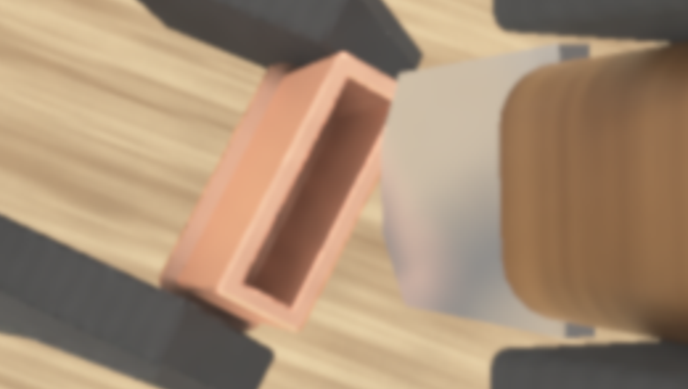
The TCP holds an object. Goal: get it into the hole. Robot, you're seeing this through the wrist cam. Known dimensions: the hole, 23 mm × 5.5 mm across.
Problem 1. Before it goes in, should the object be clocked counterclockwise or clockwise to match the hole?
clockwise
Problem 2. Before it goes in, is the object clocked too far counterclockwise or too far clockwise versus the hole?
counterclockwise
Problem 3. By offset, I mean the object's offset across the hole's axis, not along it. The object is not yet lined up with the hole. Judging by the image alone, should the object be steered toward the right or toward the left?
Toward the left
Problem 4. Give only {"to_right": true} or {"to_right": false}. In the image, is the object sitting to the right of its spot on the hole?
{"to_right": true}
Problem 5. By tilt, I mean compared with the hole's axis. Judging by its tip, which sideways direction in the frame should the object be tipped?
Right
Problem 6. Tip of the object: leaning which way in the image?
Left
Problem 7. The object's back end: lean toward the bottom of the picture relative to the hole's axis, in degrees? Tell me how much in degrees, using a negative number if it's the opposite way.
1
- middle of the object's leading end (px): (387, 189)
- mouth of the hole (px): (321, 191)
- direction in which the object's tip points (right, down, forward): [-0.41, -0.01, 0.91]
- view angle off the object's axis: 17°
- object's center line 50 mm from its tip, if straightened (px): (588, 172)
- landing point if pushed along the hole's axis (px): (340, 193)
